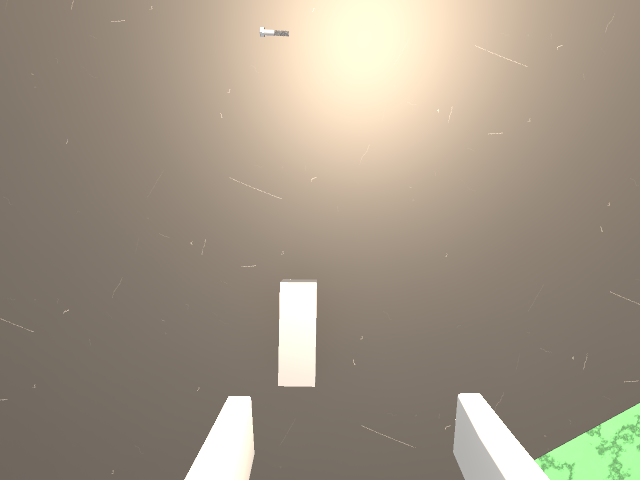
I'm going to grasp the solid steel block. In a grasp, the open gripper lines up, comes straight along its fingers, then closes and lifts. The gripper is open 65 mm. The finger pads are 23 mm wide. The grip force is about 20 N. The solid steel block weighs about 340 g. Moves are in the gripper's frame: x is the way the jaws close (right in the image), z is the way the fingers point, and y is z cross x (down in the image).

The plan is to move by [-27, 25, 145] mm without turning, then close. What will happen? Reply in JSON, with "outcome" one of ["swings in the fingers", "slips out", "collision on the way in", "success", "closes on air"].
{"outcome": "success"}
